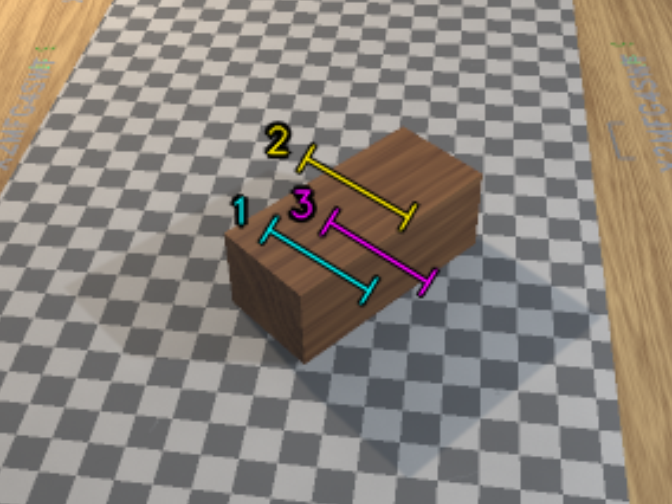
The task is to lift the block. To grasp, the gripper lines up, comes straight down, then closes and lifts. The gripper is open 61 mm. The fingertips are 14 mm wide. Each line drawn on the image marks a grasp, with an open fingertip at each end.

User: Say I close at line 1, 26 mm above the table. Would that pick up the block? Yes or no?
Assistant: Yes
